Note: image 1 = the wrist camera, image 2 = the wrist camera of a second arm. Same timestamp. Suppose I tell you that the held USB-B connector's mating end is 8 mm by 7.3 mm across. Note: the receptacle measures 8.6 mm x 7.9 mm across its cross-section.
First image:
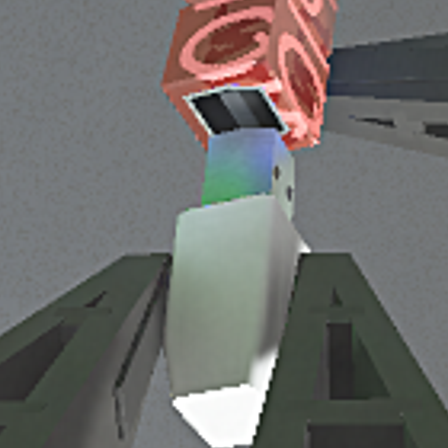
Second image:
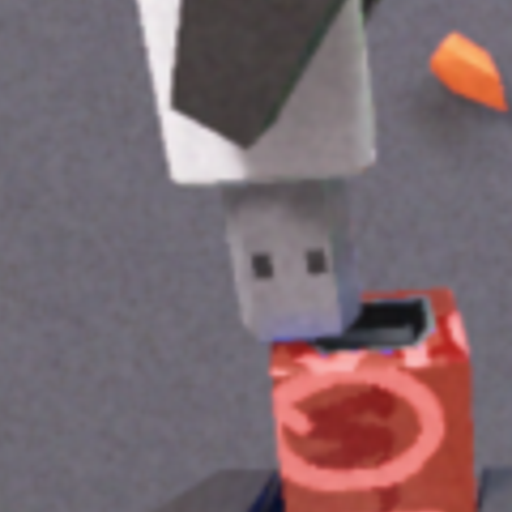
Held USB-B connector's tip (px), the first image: [255, 150]
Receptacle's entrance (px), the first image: [240, 117]
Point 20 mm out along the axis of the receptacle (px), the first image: [212, 260]
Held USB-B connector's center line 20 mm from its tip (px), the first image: [242, 297]
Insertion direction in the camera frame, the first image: [0.06, -0.78, 0.62]
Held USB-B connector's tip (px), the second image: [302, 316]
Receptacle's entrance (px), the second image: [366, 325]
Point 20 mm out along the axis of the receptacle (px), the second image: [345, 37]
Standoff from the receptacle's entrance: 0.9 mm
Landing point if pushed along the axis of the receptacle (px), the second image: [303, 328]
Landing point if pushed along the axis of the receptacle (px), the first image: [256, 145]
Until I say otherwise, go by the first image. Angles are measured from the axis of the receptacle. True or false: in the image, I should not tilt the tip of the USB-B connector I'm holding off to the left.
True
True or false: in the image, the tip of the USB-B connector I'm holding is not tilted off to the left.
False
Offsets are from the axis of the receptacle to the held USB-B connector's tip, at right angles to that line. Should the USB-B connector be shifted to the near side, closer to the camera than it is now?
Yes
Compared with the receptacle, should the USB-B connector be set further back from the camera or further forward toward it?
Further forward
